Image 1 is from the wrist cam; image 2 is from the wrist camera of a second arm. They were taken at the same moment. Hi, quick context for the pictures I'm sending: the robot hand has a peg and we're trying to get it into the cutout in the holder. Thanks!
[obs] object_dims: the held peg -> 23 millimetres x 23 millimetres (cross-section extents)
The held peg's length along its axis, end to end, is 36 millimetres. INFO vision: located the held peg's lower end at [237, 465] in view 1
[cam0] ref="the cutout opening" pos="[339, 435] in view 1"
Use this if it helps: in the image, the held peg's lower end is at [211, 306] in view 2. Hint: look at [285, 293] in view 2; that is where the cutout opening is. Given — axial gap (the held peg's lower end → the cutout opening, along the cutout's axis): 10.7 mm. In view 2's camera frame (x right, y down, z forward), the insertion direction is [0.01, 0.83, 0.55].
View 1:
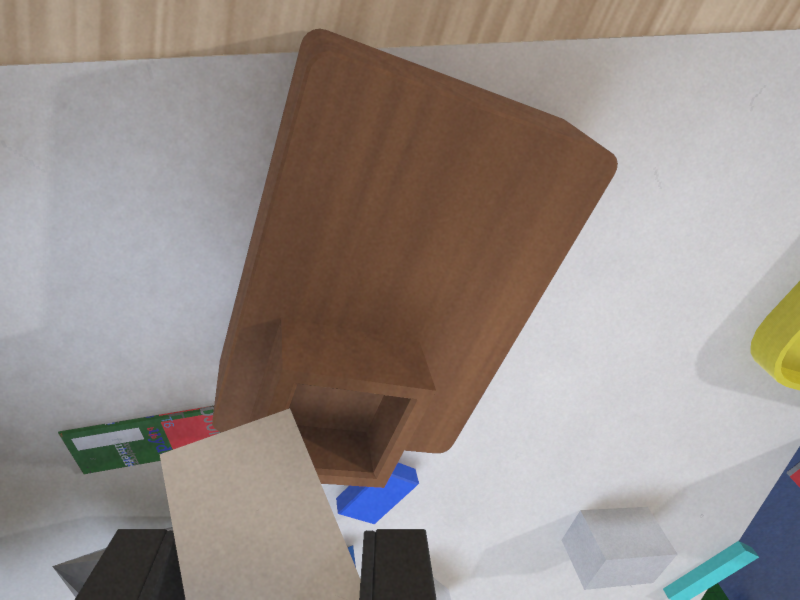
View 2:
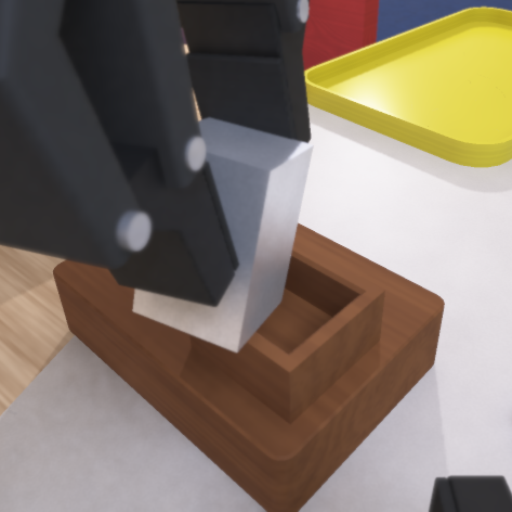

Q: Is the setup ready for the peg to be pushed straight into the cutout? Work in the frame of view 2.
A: Not yet. Swing the peg's back end 12° left and 11° closer to the camera, pivoting on its leading end. Roll it 21° clockwise, as seen from its back end. Shift the peg 16.6 mm right and 14.1 mm farther from the camera. Then push it straight in.
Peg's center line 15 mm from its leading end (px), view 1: [258, 535]
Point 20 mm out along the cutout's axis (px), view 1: [349, 516]
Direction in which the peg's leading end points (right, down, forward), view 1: [-0.45, -0.59, 0.67]
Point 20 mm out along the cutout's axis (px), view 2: [283, 225]
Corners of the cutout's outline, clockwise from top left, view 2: [209, 296], [282, 247], [360, 291], [288, 351]
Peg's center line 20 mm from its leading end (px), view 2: [225, 218]
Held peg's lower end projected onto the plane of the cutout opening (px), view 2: [215, 342]
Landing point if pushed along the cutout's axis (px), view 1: [240, 423]
